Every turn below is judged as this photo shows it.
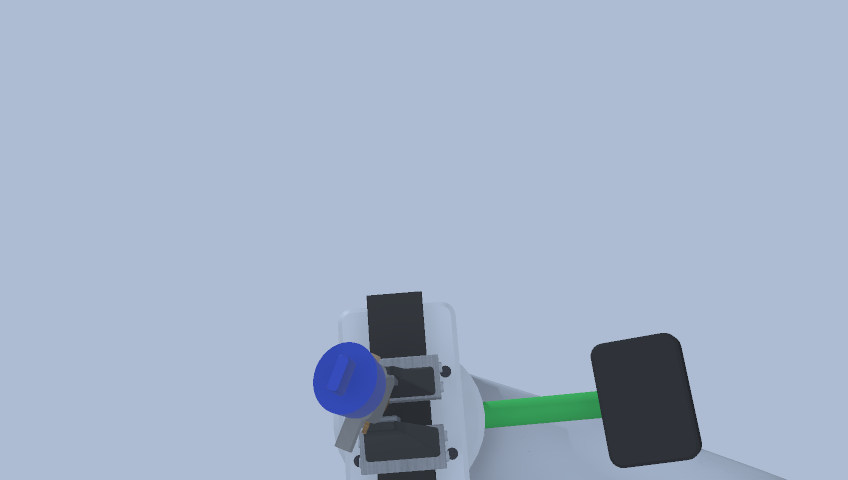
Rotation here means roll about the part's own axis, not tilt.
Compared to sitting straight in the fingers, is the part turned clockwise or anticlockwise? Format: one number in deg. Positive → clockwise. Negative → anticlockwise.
25.2
